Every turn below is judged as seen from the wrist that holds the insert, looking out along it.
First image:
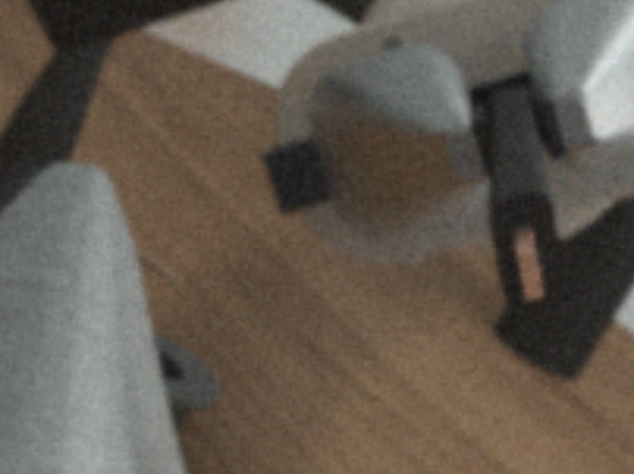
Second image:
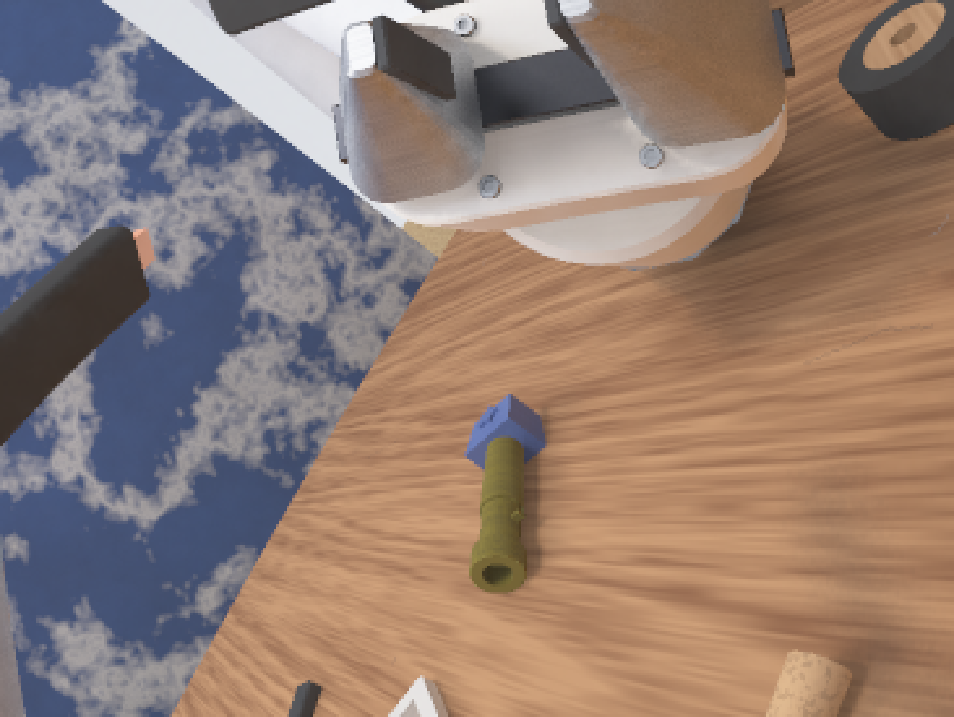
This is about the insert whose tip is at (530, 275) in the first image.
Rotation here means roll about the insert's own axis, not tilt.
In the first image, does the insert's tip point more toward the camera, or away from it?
Toward
